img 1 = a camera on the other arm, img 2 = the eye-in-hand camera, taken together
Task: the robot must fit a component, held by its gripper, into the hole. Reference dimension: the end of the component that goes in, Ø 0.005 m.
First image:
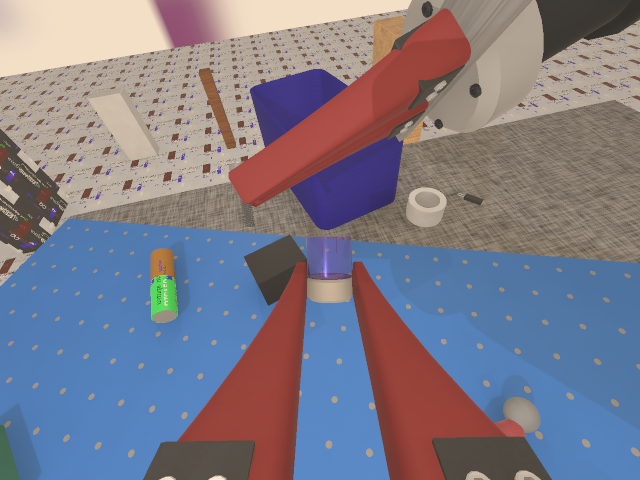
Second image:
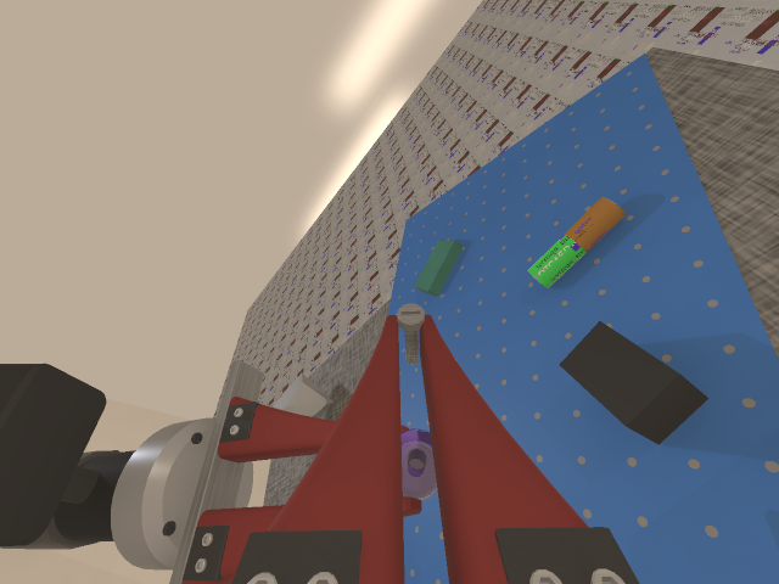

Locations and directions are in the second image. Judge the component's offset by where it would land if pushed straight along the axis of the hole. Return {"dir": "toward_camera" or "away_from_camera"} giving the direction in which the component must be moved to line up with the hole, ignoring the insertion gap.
{"dir": "toward_camera"}

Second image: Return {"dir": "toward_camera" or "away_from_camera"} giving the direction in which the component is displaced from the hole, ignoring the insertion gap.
{"dir": "away_from_camera"}

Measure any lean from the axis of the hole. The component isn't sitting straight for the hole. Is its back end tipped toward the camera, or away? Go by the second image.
Away

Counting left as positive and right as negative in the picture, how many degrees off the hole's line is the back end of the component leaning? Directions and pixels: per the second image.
3°
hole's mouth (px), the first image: (329, 236)
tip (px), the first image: (250, 227)
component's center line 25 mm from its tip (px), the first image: (240, 171)
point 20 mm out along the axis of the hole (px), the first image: (328, 191)
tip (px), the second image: (412, 360)
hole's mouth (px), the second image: (417, 458)
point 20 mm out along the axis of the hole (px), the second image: (419, 445)
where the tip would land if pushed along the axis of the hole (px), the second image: (412, 364)
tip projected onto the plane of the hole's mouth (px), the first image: (250, 236)
